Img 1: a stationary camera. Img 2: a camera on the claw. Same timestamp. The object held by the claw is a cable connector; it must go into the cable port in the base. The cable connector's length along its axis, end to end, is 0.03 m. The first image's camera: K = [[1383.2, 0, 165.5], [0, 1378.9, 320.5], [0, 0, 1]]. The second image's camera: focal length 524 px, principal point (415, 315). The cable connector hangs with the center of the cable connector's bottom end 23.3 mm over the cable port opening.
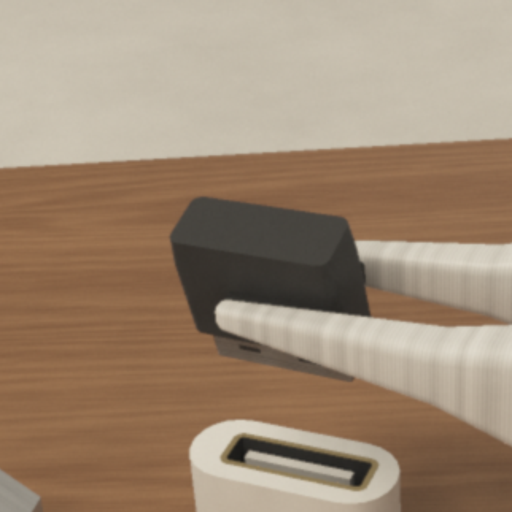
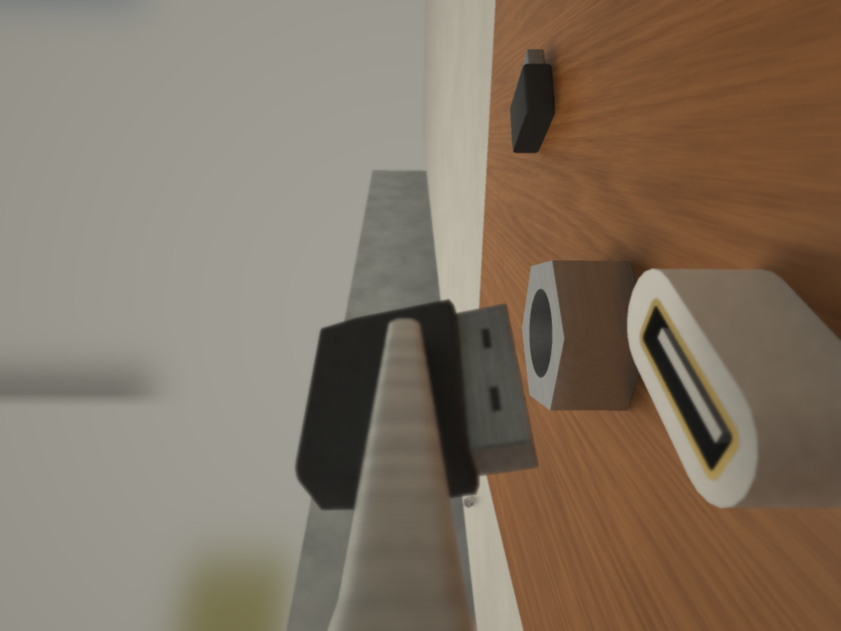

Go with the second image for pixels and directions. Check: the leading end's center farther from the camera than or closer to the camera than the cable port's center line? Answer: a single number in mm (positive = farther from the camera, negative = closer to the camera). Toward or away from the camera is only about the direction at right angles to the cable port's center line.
0

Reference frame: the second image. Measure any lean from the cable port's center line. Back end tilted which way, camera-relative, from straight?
Away from the camera.

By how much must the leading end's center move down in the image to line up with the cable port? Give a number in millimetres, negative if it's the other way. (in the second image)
0

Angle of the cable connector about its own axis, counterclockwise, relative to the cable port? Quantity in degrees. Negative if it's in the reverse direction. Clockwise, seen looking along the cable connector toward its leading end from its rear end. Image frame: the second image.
-3
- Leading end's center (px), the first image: (291, 355)
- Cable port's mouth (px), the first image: (298, 461)
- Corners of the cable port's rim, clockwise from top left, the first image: (240, 436), (373, 463), (359, 488), (224, 459)
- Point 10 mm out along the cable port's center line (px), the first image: (295, 417)
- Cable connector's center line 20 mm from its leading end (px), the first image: (269, 275)
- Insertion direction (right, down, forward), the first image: [0.10, 0.85, 0.52]
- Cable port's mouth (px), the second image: (680, 379)
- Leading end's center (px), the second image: (521, 377)
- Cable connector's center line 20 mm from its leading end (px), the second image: (388, 400)
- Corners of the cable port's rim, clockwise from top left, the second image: (655, 303), (734, 438), (711, 473), (641, 338)
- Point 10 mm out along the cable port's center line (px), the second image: (612, 379)
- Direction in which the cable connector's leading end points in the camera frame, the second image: [0.97, -0.19, -0.17]
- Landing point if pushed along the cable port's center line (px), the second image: (681, 378)
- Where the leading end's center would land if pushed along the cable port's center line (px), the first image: (298, 460)

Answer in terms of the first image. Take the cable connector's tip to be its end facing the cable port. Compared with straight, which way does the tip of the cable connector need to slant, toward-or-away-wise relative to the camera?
Toward the camera

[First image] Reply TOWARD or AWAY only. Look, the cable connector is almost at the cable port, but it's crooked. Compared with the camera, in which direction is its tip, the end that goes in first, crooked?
AWAY
